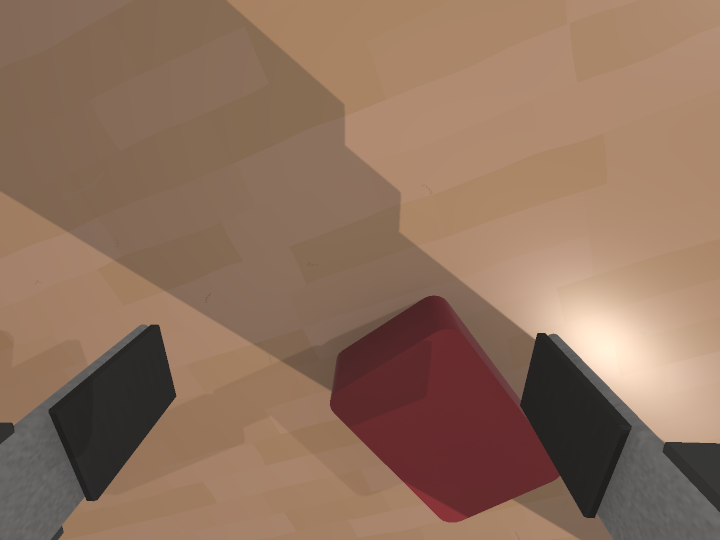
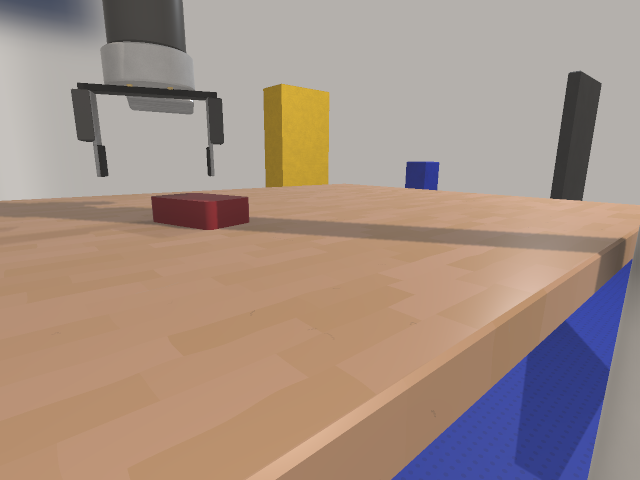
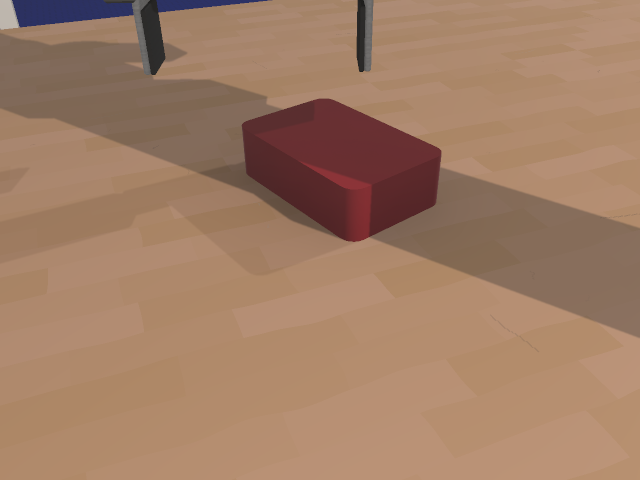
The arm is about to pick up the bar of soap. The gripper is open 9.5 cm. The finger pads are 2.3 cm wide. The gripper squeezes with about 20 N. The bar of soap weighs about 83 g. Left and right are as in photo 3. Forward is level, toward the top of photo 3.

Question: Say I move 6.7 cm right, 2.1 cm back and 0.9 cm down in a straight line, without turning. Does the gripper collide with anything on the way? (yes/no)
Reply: no
